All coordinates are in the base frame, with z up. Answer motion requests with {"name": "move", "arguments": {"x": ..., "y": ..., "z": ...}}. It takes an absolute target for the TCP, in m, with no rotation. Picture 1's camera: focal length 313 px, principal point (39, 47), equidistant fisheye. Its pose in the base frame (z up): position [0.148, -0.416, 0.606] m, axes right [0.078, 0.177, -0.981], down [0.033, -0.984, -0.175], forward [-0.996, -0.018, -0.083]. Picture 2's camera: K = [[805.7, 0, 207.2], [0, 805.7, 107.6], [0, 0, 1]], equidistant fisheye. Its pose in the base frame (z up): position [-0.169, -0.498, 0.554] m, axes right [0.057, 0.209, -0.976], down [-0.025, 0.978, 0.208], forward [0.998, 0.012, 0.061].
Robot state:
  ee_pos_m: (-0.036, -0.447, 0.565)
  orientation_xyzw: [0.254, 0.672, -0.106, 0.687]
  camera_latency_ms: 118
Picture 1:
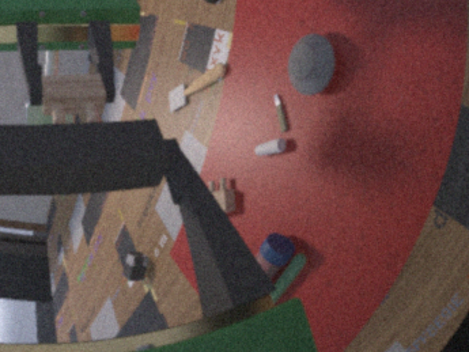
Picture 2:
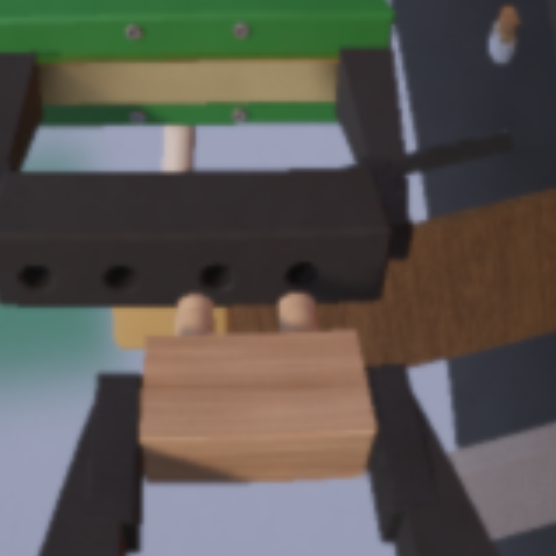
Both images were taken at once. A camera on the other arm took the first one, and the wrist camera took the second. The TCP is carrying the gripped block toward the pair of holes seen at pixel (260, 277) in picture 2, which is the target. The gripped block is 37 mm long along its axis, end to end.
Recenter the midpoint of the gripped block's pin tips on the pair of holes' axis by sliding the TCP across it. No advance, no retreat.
{"name": "move", "arguments": {"x": -0.029, "y": -0.434, "z": 0.563}}
